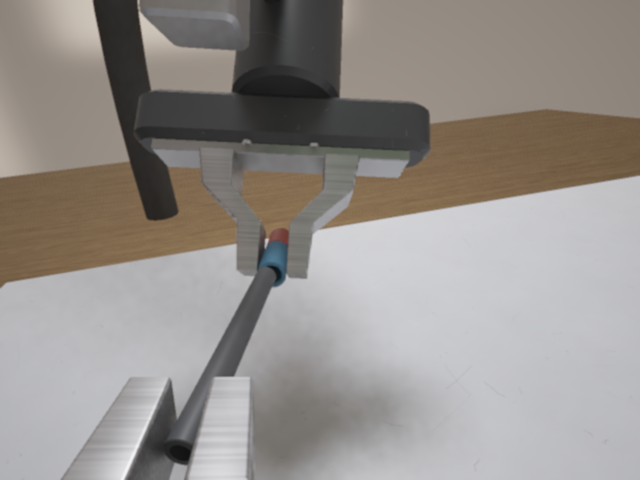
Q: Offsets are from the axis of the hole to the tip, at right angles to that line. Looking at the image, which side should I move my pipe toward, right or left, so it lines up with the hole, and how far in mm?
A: Right, 2 mm
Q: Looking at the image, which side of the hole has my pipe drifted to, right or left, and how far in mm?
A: Left, 2 mm
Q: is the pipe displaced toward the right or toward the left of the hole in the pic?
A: toward the left
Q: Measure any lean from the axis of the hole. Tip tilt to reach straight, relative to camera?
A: 2° away from the camera.
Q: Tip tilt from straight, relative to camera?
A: 2° toward the camera.
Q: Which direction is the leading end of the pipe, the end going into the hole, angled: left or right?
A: right
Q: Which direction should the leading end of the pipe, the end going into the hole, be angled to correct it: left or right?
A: left
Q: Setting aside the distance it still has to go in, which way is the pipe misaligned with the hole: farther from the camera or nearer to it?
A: Nearer
